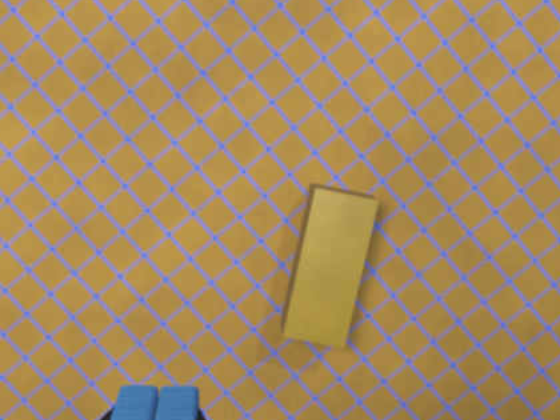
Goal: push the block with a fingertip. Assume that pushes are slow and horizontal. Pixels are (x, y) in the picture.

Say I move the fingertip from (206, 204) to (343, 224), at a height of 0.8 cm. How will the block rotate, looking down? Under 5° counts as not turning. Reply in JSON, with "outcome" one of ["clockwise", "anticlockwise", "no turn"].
{"outcome": "clockwise"}

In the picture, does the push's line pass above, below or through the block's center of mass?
Above it

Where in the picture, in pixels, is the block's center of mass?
(327, 264)

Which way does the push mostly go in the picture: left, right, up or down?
right
